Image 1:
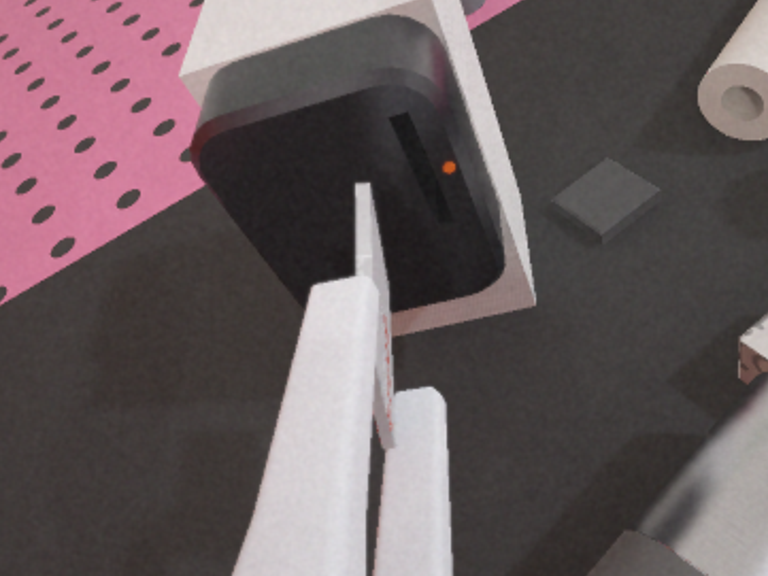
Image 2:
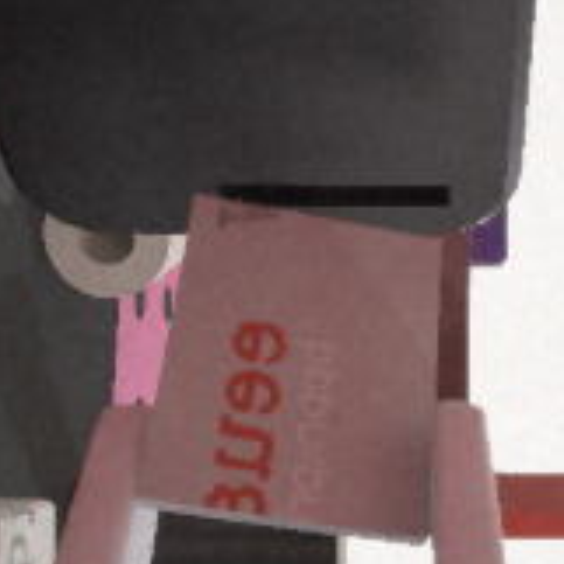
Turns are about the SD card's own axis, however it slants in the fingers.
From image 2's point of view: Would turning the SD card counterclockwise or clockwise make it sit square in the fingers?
Counterclockwise
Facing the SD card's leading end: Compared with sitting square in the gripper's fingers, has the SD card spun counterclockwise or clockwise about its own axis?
Counterclockwise
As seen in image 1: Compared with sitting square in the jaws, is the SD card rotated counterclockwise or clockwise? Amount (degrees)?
14.3° clockwise
